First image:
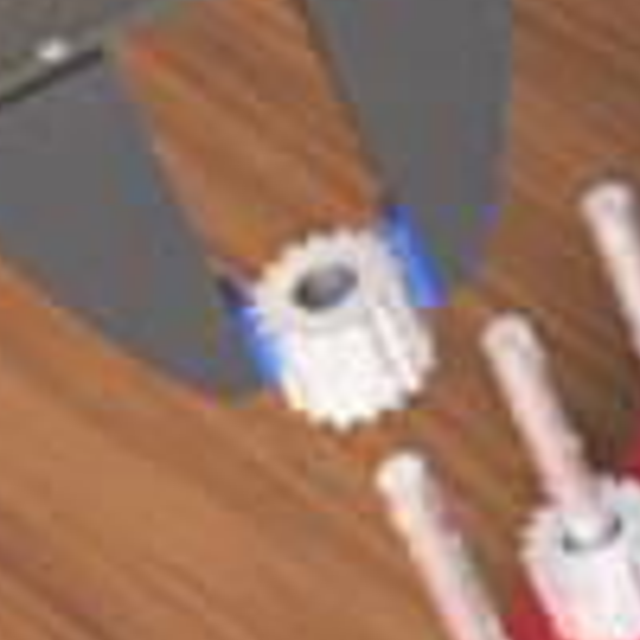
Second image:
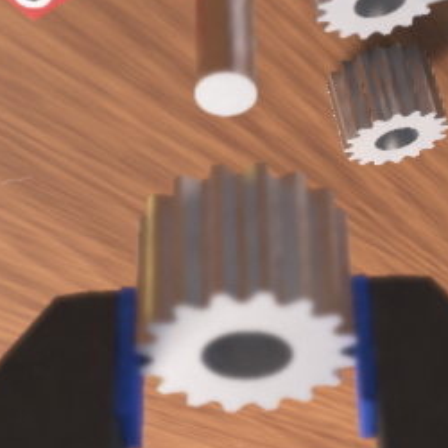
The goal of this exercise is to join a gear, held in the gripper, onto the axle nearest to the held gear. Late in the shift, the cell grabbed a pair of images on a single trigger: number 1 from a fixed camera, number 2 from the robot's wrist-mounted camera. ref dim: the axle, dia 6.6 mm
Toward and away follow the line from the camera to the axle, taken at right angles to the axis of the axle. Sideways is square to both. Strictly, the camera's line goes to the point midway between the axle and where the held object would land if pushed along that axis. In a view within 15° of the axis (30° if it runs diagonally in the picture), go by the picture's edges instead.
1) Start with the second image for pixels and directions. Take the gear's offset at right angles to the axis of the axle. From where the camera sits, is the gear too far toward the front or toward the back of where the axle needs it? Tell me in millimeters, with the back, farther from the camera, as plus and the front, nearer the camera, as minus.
-0.9 mm
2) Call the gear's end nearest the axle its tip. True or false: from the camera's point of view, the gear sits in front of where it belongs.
True
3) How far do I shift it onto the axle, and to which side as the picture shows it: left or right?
1.5 mm to the left
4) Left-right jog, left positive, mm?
1.5 mm
